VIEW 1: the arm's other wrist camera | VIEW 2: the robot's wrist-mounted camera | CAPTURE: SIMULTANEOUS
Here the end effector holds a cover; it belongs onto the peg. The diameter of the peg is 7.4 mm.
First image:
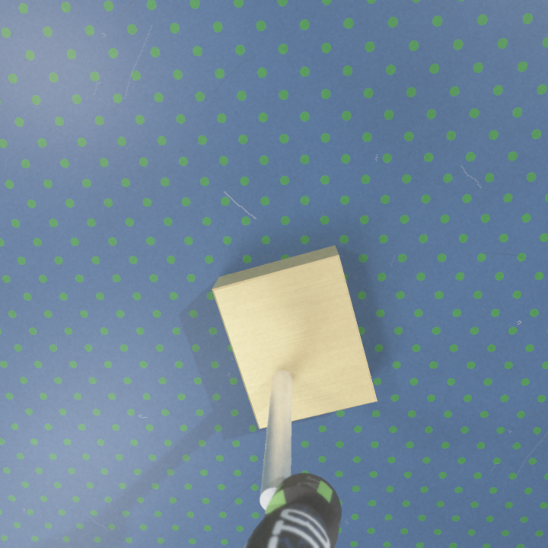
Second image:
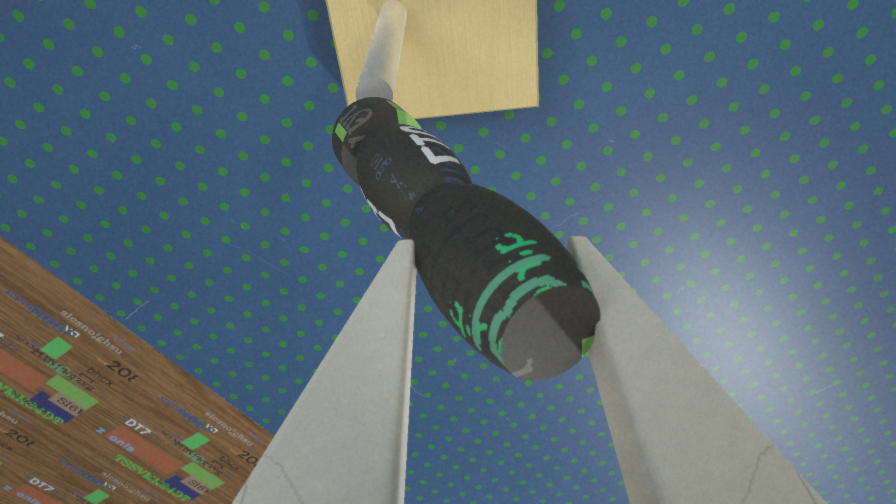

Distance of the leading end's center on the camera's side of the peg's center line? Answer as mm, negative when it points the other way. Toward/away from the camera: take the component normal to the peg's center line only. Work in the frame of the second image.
-7.4
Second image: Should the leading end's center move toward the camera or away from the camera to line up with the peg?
Toward
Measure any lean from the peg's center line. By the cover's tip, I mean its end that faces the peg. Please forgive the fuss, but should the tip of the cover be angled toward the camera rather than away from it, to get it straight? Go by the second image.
Yes
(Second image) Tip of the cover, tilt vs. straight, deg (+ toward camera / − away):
-13°
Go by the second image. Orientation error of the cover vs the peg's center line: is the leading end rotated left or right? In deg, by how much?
Left, 18°
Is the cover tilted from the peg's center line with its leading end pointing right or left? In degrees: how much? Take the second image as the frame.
Left, 18°
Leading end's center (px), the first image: [306, 508]
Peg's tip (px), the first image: [275, 500]
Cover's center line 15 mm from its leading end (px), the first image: [295, 538]
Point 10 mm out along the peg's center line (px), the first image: [273, 533]
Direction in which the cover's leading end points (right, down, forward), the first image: [0.21, 0.08, 0.97]
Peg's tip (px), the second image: [374, 95]
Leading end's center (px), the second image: [372, 137]
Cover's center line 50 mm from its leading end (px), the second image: [470, 245]
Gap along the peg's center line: 3.0 mm
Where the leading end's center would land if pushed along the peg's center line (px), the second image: [373, 131]
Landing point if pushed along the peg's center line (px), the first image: [306, 498]
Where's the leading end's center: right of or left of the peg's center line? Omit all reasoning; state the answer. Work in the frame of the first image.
Right
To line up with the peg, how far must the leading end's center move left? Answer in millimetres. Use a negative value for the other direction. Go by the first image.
7.5
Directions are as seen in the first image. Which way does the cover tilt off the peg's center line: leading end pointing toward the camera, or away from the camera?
Away
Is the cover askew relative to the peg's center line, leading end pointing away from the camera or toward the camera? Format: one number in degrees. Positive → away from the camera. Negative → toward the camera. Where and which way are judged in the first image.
19
